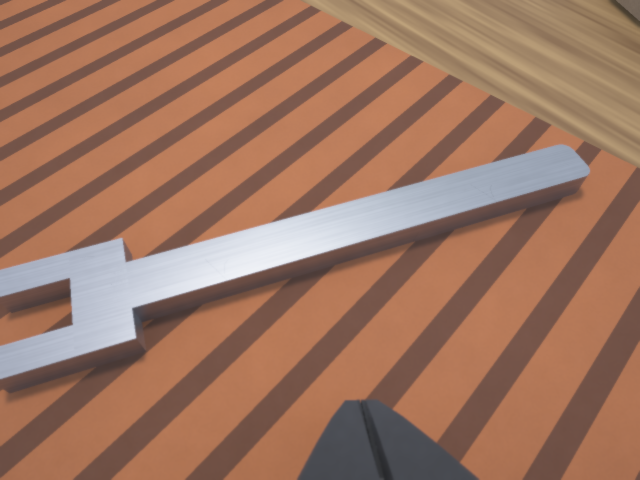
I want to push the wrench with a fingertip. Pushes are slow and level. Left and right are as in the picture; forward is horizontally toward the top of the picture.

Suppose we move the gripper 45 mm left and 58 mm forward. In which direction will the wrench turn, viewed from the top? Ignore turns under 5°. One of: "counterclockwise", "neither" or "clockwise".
clockwise
